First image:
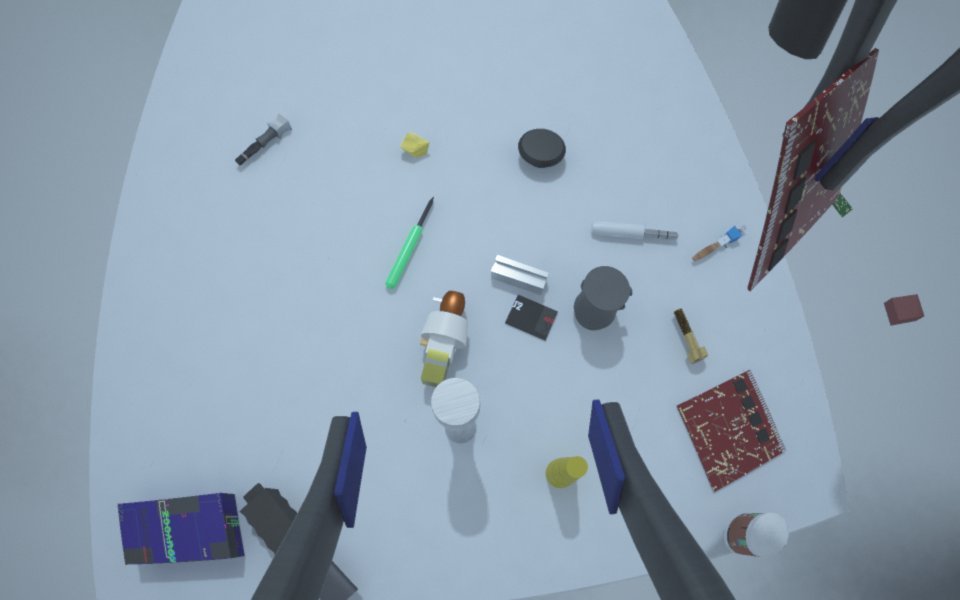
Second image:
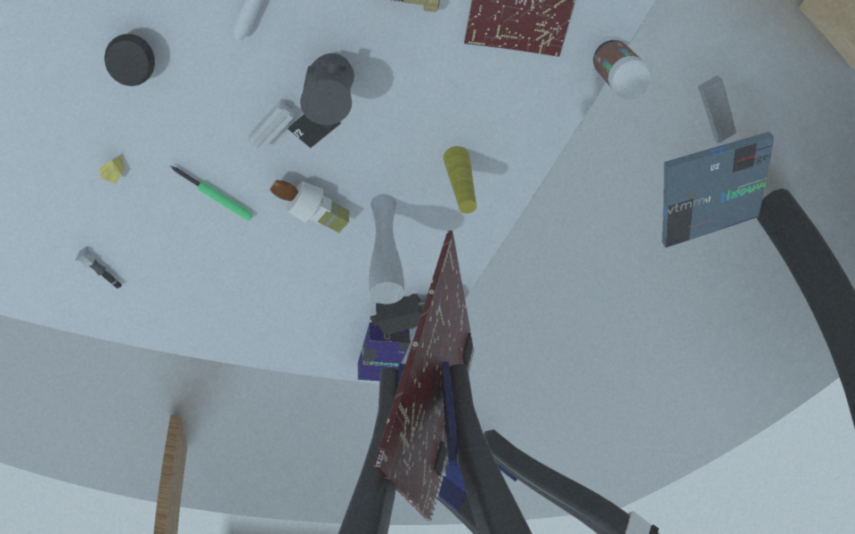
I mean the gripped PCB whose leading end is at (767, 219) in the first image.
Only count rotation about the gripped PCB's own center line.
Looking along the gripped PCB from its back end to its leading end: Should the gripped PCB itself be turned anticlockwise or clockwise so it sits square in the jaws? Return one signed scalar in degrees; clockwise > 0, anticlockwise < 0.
-17.5
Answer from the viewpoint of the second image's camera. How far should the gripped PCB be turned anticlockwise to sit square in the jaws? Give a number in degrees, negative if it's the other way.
17.5
